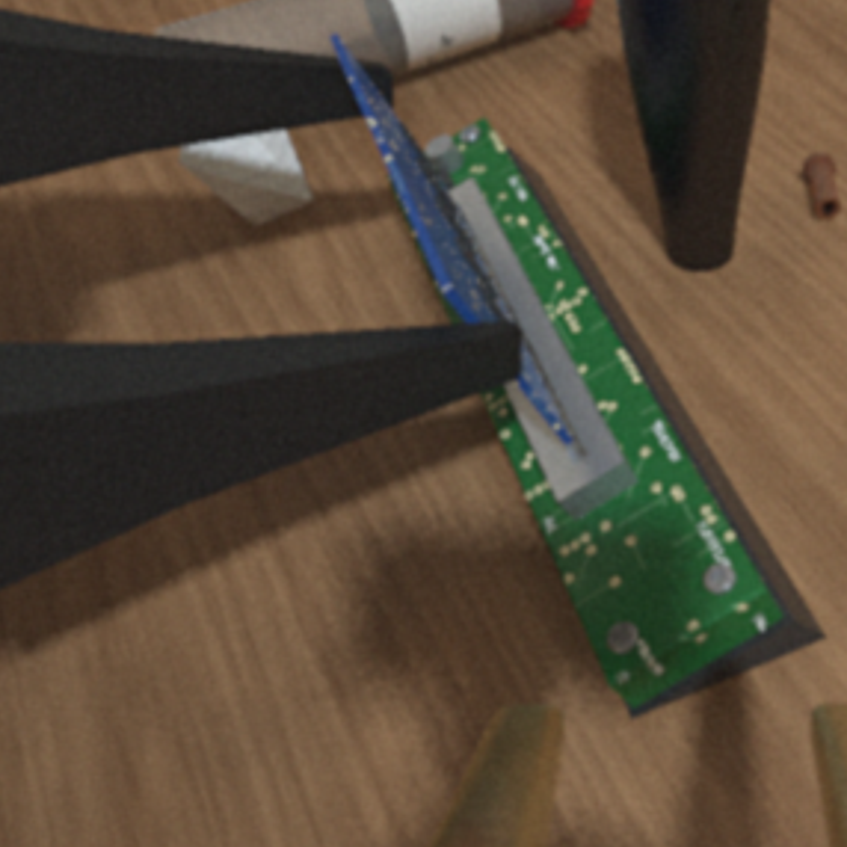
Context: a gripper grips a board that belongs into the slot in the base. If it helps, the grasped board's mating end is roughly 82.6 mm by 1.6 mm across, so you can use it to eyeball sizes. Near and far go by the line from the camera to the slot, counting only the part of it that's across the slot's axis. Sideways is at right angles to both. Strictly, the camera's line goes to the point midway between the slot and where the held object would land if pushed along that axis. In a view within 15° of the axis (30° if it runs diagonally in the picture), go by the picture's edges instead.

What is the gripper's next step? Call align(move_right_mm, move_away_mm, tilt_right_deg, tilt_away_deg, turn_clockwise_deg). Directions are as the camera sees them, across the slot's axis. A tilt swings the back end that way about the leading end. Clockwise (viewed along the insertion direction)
align(-0.3, 0.0, 0, 0, 0)
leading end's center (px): (499, 301)
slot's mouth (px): (508, 316)
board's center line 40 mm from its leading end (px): (383, 146)
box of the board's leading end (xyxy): [444, 194, 570, 438]
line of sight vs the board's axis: 51°
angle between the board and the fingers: 61°
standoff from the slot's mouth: 4.2 mm
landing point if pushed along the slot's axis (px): (509, 315)
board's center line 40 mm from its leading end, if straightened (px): (384, 146)
